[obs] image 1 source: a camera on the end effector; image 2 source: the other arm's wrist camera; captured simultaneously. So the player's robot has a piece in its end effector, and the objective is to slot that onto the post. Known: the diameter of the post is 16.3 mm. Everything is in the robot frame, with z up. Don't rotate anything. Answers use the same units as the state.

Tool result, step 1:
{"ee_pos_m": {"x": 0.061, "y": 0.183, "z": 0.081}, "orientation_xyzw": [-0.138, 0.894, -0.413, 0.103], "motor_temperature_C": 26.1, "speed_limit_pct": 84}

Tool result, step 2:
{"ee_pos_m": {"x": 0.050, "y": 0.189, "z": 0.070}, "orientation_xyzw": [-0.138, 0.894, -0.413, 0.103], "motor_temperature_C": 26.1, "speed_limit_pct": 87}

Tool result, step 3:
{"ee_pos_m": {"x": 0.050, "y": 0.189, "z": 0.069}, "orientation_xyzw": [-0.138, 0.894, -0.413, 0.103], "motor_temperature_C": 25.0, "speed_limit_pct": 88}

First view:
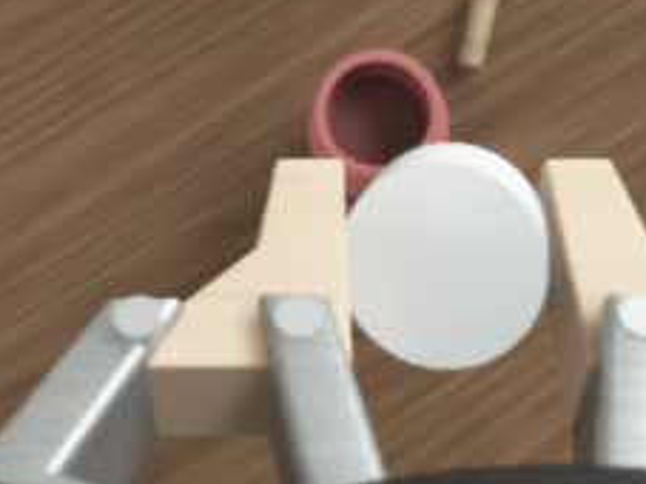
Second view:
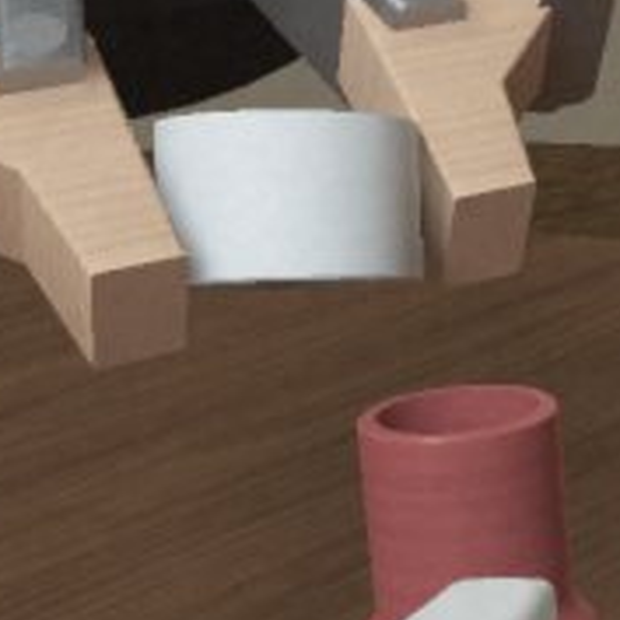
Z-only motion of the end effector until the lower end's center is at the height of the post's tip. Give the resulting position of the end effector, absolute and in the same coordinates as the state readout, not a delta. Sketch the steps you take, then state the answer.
Now at {"x": 0.050, "y": 0.189, "z": 0.069}
Move by {"x": 0.000, "y": 0.000, "z": -0.009}
x: 0.050 + 0.000 = 0.050
y: 0.189 + 0.000 = 0.189
z: 0.069 - 0.009 = 0.060
So: {"x": 0.050, "y": 0.189, "z": 0.060}
